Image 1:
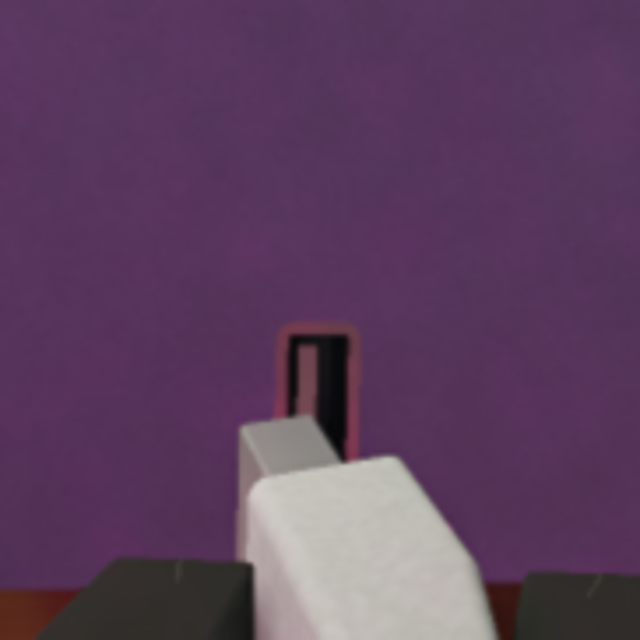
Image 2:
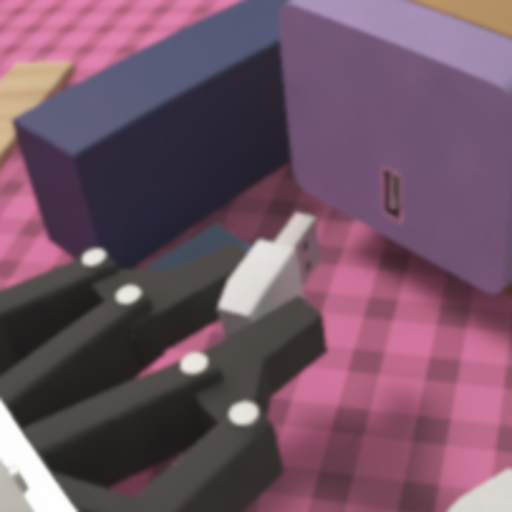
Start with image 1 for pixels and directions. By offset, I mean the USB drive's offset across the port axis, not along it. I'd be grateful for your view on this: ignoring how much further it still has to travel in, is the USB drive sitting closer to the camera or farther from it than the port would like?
closer
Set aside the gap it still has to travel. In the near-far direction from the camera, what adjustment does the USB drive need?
Move it farther from the camera.
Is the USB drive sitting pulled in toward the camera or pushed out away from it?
Pulled in toward the camera, 4 mm.
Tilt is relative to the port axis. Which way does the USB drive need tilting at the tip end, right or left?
Right
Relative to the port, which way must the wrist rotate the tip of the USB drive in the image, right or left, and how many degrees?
Right, 20 degrees
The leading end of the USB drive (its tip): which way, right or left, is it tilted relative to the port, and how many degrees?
Left, 20°
